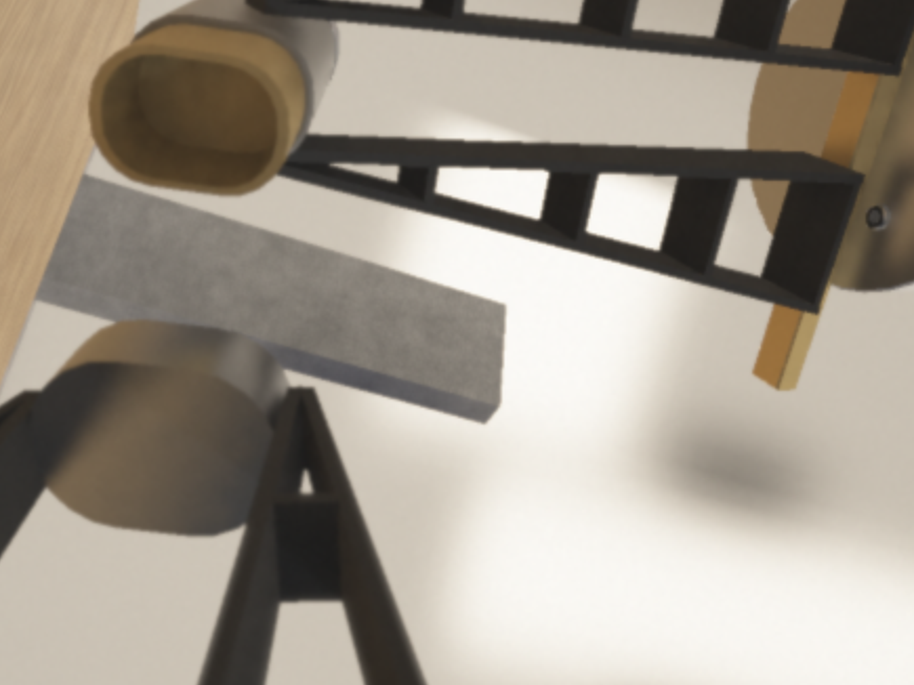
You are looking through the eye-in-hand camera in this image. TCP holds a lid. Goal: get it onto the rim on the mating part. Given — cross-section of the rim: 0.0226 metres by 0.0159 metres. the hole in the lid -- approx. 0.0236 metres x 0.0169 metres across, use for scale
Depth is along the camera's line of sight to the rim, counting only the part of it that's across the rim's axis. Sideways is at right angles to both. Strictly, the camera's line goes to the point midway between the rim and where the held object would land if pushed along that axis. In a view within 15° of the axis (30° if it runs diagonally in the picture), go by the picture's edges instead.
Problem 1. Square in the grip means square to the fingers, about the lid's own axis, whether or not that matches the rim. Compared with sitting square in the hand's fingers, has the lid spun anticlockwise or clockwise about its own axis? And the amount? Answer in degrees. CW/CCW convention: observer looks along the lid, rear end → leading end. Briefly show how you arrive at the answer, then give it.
Across its leading end, its midline runs from [69, 390] to [294, 416]
Square in the fingers, that would run from [70, 402] to [294, 404]
So it's rolled about 7° clockwise
=> 7° clockwise
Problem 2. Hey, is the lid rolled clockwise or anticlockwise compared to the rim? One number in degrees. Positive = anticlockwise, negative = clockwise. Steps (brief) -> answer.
Across its leading end, its midline runs from [69, 390] to [294, 416]
Matched to the rim, that would run from [69, 386] to [294, 419]
So it's rolled about 2° anticlockwise
=> 2
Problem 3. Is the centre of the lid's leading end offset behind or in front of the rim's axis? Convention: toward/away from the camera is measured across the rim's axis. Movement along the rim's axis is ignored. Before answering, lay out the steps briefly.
Leading end at [182, 403], rim at [189, 122]
Gap along the axis ≈ 3.5 mm
Pushed straight on, it lands at [187, 390]
Its miss has a component of 230.4 px away from the viewer
Scale that way ≈ 7.67 px/mm
Offset = 230.4 / 7.67 = 30.0 mm
=> behind
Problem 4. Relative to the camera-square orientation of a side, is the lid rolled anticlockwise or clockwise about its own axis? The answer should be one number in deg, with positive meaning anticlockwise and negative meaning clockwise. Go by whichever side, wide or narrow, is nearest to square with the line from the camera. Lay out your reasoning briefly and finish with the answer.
Across its leading end, its midline runs from [69, 390] to [294, 416]
Square to the camera, that would run from [79, 346] to [280, 457]
So it's rolled about 26° anticlockwise
=> 26
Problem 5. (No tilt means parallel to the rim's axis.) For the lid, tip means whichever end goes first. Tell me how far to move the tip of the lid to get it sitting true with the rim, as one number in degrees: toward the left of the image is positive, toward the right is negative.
3°
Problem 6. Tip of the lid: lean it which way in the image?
Left
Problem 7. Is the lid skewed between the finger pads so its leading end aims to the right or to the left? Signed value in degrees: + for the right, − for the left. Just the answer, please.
3
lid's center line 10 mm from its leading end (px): [160, 439]
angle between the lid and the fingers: 4°
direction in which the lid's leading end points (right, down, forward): [0.05, -0.42, 0.90]
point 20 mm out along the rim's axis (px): [149, 165]
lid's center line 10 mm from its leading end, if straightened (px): [164, 441]
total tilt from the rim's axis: 3°
